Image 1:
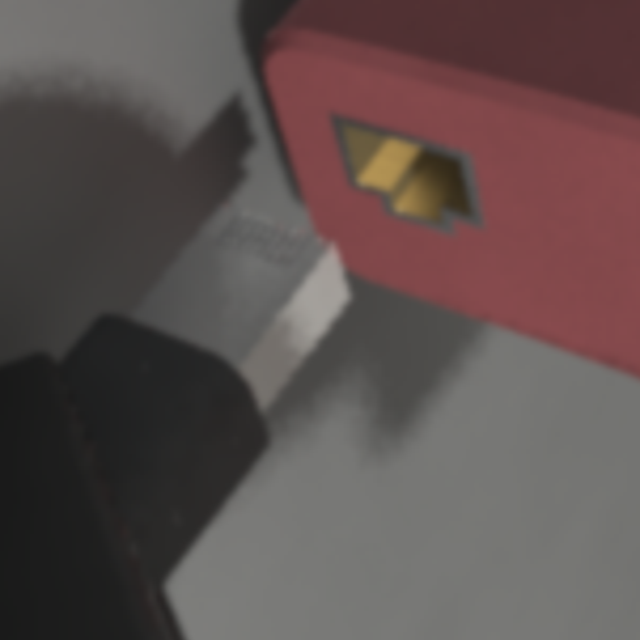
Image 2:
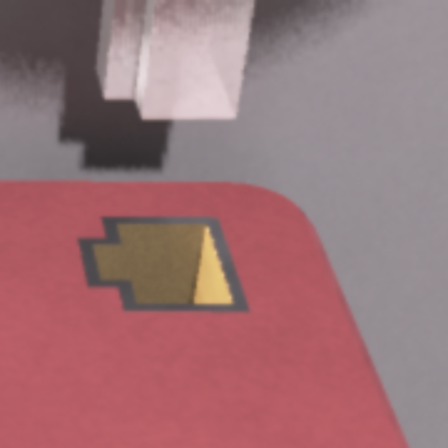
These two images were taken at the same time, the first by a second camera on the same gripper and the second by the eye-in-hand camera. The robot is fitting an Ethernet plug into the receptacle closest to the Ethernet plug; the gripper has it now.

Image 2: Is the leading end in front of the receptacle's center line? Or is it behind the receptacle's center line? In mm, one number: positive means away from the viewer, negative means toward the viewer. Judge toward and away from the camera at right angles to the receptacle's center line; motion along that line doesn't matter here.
5.2
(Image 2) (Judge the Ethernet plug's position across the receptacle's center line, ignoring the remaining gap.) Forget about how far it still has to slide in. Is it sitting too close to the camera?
No
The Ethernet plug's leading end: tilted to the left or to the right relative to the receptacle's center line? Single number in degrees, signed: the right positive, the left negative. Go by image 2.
0.4
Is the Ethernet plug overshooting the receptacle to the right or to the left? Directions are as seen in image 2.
left
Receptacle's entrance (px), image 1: [407, 170]
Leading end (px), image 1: [286, 248]
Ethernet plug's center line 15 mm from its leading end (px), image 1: [185, 377]
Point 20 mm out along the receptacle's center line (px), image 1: [282, 337]
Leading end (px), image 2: [175, 86]
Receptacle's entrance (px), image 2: [172, 262]
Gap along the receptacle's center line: 11.4 mm
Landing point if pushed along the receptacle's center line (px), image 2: [155, 227]
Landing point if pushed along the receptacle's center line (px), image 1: [356, 158]
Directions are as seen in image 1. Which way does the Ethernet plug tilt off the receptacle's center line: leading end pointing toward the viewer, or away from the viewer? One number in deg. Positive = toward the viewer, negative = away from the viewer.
0.4
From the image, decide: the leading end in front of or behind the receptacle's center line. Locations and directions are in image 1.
Behind
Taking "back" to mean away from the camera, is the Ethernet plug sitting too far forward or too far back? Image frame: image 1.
too far back
